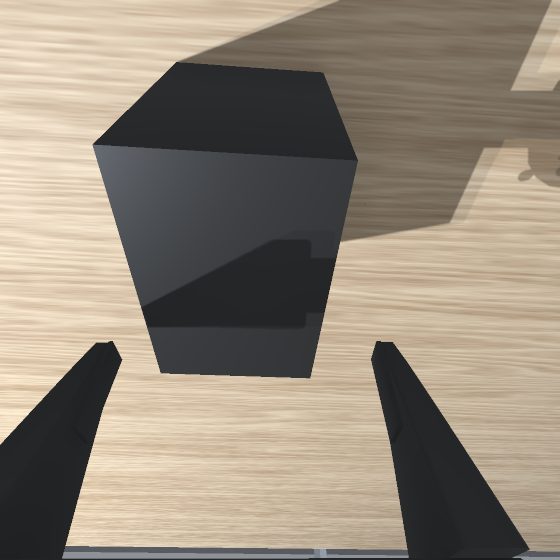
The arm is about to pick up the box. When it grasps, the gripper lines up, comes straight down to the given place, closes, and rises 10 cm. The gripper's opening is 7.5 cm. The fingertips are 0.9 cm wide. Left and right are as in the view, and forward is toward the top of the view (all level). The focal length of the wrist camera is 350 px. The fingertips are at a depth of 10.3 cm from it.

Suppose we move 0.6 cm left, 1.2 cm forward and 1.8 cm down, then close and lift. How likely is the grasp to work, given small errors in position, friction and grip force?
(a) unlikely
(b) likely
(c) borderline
b

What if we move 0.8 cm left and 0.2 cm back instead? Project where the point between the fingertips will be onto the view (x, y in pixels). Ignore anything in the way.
(218, 355)

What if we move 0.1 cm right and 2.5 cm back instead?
(253, 393)
